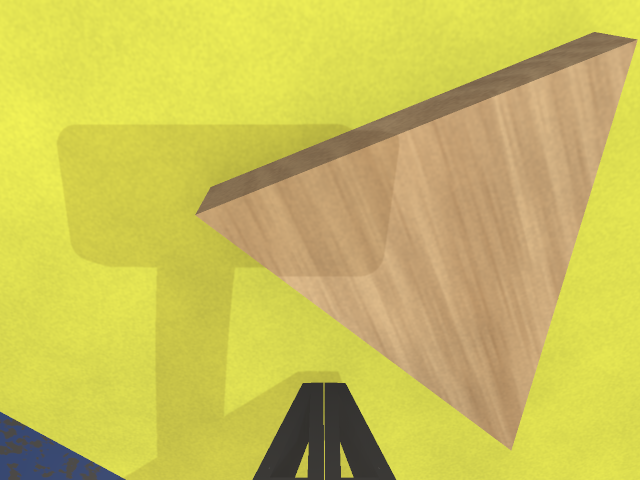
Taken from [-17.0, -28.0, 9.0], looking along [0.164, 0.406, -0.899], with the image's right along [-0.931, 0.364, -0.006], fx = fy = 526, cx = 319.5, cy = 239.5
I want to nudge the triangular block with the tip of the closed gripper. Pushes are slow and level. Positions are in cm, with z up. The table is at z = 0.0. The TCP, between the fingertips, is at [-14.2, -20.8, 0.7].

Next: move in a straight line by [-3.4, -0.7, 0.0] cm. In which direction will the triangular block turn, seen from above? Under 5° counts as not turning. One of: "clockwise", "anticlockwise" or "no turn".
anticlockwise

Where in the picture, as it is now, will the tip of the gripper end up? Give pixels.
[475, 328]

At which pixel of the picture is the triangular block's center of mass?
[437, 245]
